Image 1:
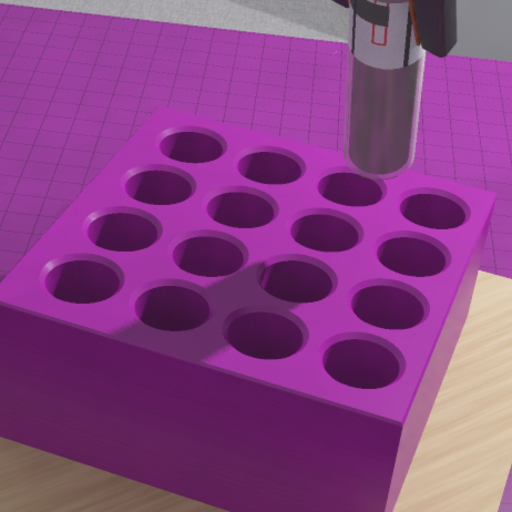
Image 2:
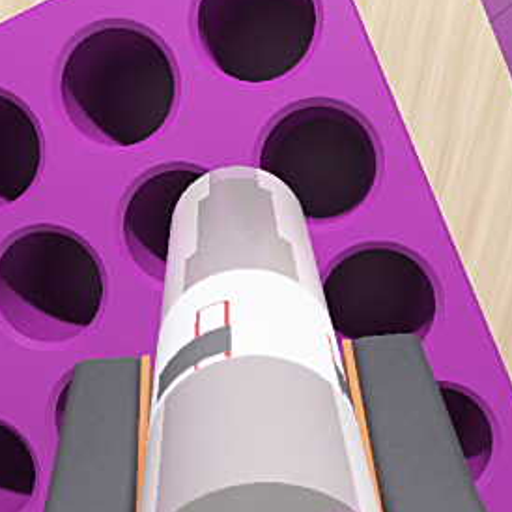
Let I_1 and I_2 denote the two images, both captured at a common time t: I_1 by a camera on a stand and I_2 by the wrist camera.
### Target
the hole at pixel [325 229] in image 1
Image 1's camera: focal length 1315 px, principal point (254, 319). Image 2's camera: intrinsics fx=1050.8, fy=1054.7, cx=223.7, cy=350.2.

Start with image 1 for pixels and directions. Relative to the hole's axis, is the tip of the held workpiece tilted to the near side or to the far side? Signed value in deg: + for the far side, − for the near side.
17
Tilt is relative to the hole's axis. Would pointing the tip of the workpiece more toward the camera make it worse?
No
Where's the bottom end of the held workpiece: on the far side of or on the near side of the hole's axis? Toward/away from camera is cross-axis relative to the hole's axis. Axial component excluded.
Near side
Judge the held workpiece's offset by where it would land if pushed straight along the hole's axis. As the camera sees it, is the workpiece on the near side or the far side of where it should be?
the near side
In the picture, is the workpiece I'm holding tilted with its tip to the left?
No
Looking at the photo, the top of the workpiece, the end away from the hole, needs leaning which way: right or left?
right
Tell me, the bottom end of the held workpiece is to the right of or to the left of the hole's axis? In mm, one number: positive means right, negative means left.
15.7
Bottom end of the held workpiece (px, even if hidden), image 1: (378, 155)
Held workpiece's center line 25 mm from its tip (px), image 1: (382, 106)
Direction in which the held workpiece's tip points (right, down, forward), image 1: [0.02, 0.58, 0.81]
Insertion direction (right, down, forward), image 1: [-0.09, 0.78, 0.62]
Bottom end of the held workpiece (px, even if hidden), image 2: (238, 230)
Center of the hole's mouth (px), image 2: (178, 228)
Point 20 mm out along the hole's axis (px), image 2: (164, 232)
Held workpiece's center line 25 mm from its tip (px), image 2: (241, 277)
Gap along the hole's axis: 42.3 mm
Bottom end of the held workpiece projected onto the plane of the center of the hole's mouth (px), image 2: (255, 222)
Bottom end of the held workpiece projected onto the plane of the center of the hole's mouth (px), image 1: (362, 248)
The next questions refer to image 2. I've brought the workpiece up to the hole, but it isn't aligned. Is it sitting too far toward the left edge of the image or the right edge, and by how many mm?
The right edge, 18.2 mm
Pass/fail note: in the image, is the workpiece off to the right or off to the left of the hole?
Off to the right
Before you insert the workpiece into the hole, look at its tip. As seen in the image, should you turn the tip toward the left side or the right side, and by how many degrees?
The right side, 7 degrees
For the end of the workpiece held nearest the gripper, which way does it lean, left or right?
right
